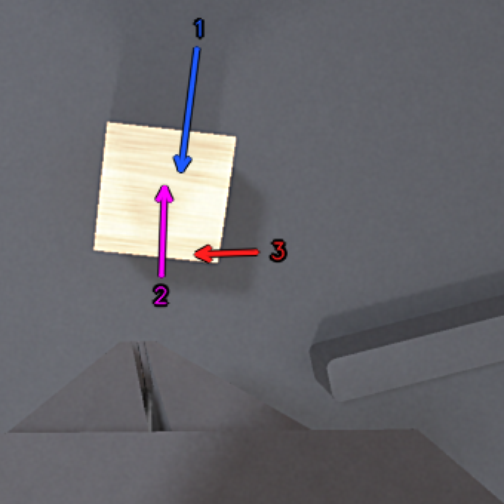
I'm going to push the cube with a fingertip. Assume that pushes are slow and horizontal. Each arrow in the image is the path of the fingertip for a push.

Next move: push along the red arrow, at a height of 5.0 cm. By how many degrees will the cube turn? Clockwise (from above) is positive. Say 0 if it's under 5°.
17
